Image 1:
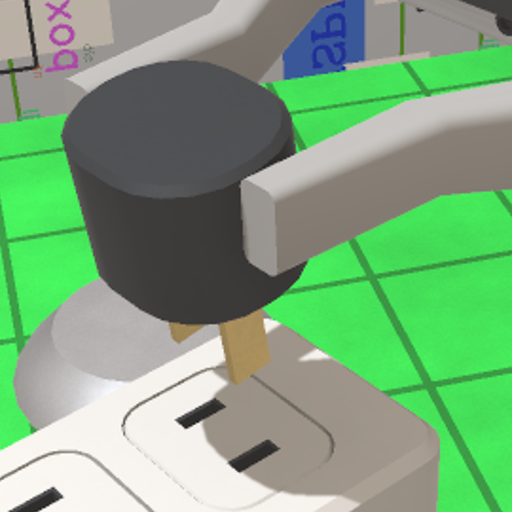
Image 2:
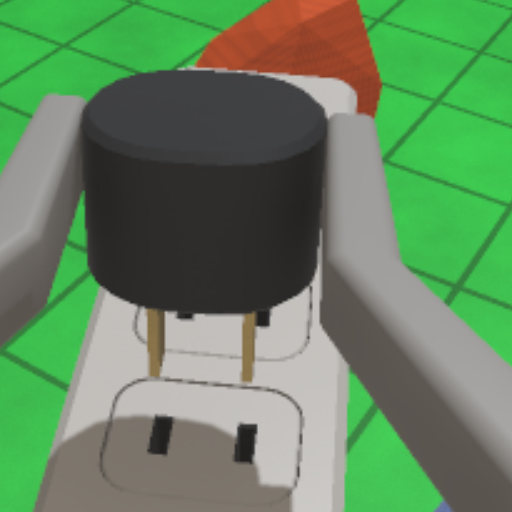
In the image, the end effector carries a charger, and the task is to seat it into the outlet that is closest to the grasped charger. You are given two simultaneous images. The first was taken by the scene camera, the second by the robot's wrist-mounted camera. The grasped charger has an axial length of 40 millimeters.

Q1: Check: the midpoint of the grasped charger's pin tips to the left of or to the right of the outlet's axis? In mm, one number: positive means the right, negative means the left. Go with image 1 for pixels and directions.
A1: 0.1
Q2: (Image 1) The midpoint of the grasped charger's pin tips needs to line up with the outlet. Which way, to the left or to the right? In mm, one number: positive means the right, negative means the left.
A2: -0.1
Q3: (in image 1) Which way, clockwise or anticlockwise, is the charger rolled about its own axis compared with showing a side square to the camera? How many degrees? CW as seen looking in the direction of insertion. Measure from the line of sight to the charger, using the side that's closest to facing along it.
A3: Anticlockwise, 33 deg
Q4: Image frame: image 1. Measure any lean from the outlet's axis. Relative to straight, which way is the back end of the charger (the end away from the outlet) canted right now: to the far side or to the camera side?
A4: Camera side
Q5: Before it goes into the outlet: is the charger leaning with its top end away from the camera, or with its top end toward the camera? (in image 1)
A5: toward
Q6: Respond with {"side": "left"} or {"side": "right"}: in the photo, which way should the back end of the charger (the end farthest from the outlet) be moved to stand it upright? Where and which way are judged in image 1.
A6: {"side": "right"}
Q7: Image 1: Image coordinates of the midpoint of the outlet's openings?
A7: (226, 434)
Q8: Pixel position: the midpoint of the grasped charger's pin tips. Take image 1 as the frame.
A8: (221, 351)
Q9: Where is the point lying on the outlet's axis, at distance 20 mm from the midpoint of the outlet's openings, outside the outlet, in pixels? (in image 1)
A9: (218, 326)
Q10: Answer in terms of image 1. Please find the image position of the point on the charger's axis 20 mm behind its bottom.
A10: (198, 242)
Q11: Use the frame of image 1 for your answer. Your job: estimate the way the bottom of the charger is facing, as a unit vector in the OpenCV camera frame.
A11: [0.14, 0.72, 0.67]
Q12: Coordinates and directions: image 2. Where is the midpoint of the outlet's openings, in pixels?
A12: (203, 439)
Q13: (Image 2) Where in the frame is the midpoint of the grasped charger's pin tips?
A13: (202, 367)
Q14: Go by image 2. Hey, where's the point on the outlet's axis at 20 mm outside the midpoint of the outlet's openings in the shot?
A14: (203, 344)
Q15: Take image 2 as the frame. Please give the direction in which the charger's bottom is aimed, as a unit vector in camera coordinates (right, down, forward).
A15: [-0.05, 0.91, 0.42]
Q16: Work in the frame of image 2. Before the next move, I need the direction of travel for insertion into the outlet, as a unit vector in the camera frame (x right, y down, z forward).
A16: [-0.06, 0.84, 0.53]
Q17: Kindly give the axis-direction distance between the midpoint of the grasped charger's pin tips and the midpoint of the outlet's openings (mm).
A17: 15.5 mm
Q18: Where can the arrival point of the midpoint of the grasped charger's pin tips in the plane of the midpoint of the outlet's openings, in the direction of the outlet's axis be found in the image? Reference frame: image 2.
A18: (202, 439)
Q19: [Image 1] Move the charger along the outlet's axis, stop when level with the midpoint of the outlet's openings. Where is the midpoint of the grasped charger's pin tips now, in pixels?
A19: (227, 434)
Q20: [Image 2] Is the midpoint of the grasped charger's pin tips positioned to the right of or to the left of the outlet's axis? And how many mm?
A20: Left, 0.1 mm
